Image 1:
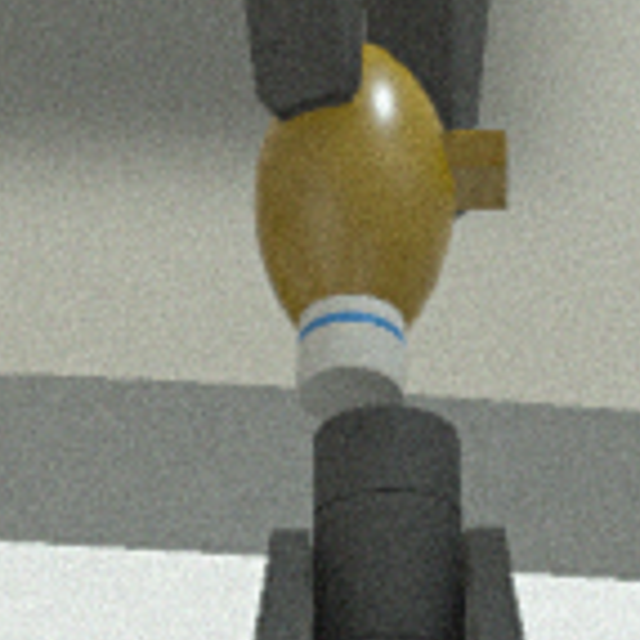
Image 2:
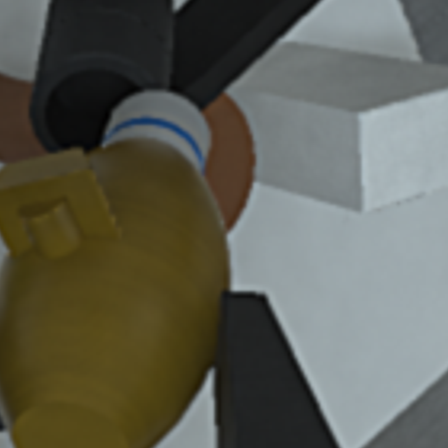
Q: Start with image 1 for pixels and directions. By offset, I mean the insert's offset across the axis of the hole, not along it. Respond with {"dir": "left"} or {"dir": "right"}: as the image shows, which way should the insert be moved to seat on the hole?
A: {"dir": "right"}
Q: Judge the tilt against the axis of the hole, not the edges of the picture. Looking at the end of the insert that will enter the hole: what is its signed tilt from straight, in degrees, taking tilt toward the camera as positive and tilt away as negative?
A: 7.3°
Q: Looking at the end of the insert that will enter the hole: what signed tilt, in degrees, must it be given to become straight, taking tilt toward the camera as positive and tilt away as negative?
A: -7.3°
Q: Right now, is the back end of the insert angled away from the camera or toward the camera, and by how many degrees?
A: Away from the camera, 7.3 degrees
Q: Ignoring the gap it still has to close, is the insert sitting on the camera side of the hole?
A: Yes
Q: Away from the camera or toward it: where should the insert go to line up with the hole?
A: Away from it
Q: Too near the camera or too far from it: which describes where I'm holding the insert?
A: Too near the camera.
